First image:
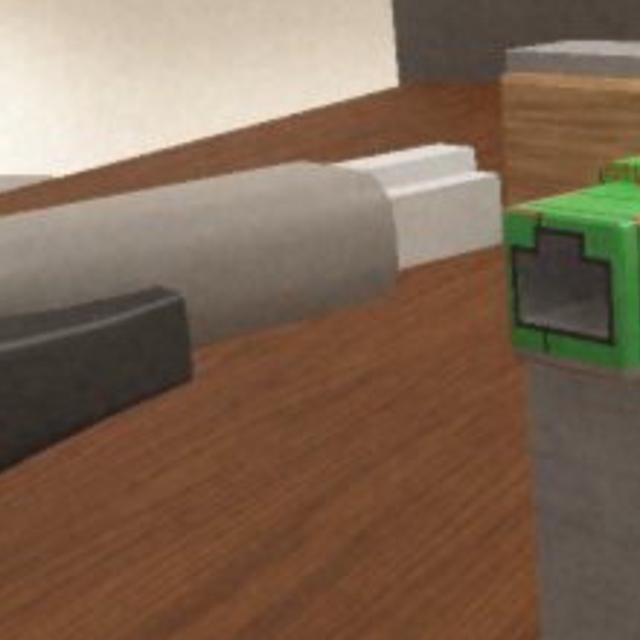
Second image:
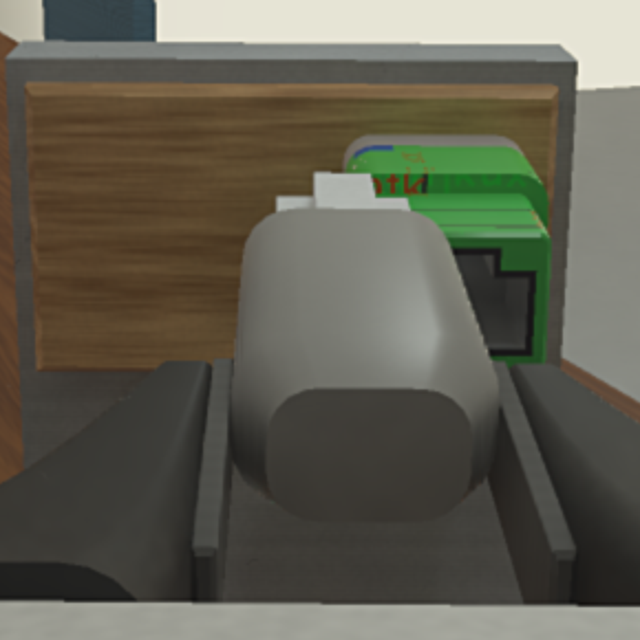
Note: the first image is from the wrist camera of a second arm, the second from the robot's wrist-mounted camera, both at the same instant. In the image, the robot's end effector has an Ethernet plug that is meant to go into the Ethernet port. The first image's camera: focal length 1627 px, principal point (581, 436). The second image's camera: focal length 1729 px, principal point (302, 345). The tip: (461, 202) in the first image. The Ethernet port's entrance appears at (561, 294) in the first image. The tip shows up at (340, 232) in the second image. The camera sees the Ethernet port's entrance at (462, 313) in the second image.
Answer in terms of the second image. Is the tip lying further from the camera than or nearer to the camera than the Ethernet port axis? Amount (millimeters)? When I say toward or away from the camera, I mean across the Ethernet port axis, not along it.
10.7 mm nearer
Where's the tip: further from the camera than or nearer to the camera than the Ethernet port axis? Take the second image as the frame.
Nearer
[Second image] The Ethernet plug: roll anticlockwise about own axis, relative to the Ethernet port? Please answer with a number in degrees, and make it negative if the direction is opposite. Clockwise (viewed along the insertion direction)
0
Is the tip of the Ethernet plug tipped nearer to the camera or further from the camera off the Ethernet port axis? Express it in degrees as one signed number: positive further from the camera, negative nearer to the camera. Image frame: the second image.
0
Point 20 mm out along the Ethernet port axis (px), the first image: (402, 341)
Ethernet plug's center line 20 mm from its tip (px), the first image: (297, 239)
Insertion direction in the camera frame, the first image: [0.69, -0.26, 0.68]
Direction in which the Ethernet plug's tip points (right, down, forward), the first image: [0.69, -0.26, 0.68]
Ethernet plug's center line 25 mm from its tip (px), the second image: (351, 313)
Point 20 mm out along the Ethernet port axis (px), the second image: (486, 384)
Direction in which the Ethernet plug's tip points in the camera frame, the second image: [-0.01, -0.31, 0.95]
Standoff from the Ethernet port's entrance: 1.6 mm
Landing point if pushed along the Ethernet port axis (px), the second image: (340, 228)
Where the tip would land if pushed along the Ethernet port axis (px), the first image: (474, 199)
